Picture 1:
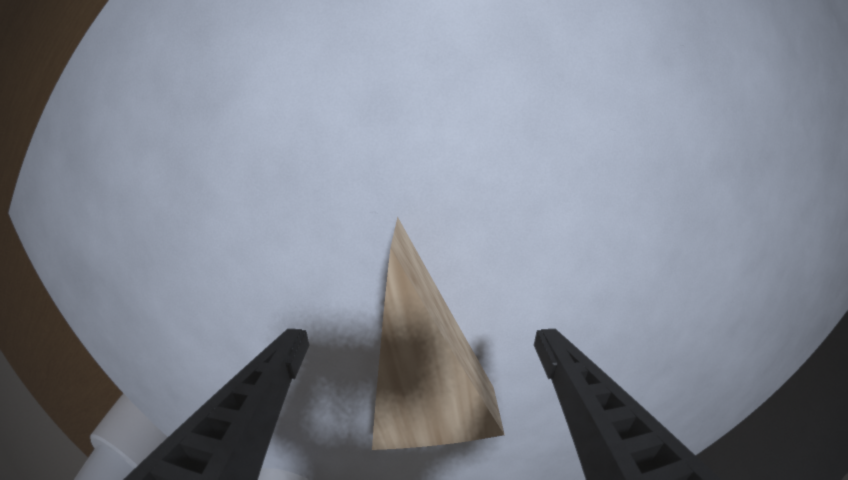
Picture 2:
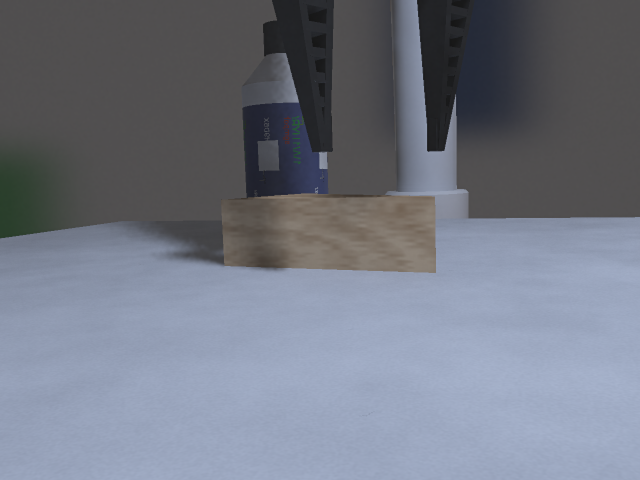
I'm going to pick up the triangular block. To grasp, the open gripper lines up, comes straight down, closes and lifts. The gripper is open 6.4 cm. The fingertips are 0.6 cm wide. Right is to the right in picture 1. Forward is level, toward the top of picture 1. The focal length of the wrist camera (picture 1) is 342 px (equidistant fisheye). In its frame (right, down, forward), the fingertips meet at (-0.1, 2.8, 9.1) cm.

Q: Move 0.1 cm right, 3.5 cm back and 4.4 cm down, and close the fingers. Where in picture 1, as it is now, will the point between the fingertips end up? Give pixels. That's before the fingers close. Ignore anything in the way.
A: (423, 342)

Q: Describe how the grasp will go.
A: It's held firmly, and lifts cleanly.

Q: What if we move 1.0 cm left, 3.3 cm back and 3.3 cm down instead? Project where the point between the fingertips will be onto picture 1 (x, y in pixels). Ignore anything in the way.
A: (397, 354)

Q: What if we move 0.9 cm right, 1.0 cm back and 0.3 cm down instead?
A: (451, 360)
